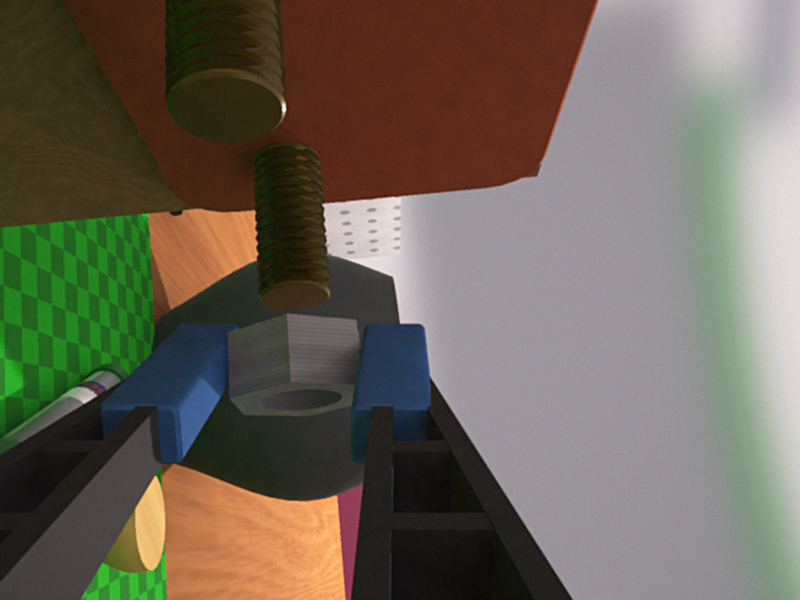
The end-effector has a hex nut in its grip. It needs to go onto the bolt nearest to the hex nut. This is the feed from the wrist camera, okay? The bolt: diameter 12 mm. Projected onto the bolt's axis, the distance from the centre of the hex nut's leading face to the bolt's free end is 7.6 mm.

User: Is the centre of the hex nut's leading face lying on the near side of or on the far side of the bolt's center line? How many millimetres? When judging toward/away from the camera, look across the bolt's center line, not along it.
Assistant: near side, 2.9 mm
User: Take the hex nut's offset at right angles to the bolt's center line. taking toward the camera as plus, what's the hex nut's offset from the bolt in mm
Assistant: +2.9 mm
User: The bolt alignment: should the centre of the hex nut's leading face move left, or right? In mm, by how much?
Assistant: right, 0.1 mm
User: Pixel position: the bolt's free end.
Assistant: (295, 298)
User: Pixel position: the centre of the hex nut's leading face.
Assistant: (296, 336)
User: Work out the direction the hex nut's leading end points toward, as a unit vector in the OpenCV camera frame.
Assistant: [-0.11, -0.93, 0.35]
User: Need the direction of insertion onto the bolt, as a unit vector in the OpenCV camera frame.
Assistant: [-0.11, -0.93, 0.35]
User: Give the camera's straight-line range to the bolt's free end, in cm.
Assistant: 12.4 cm
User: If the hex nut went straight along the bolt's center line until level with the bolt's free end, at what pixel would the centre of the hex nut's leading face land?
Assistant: (293, 291)
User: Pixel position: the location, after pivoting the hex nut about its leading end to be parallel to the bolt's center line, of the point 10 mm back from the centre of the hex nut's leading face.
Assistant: (300, 399)
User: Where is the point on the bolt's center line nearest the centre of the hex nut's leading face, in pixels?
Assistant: (297, 342)
